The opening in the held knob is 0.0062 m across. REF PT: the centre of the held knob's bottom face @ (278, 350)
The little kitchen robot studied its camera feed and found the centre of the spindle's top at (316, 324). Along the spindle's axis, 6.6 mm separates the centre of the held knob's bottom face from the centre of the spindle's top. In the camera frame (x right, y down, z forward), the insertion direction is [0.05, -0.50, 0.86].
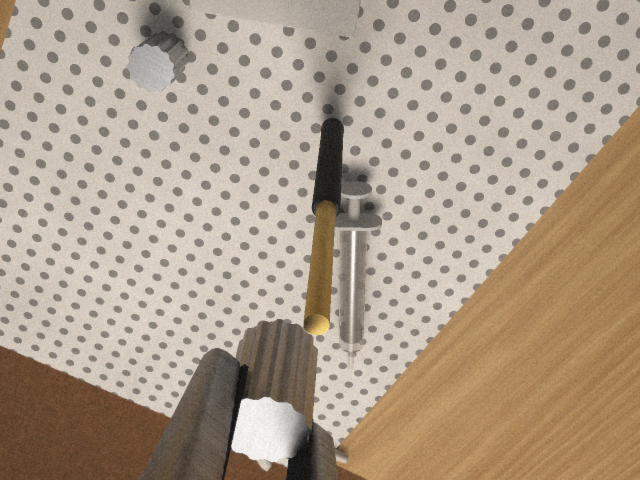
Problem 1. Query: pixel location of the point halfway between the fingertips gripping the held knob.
(271, 397)
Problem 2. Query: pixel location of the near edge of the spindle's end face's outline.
(317, 314)
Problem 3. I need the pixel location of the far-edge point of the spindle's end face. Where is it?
(314, 334)
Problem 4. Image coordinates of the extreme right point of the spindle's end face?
(329, 326)
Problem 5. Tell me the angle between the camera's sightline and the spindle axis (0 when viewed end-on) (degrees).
38
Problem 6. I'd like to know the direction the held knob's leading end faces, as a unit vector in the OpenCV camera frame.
[0.05, -0.51, 0.86]
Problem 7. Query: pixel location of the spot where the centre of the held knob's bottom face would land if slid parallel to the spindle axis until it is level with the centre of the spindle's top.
(281, 330)
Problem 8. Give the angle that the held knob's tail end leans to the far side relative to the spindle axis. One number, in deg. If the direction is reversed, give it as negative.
+1
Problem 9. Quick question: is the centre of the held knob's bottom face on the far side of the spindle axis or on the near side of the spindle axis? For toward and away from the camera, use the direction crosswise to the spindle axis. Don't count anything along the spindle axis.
far side
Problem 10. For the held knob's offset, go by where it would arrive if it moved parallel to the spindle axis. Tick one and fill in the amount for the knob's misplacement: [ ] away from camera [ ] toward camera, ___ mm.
Away from camera, 2.9 mm
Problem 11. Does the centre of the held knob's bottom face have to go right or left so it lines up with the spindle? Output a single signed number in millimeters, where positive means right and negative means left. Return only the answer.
+7.6
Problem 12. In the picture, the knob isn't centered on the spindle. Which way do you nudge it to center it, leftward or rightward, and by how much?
Rightward, 7.6 mm
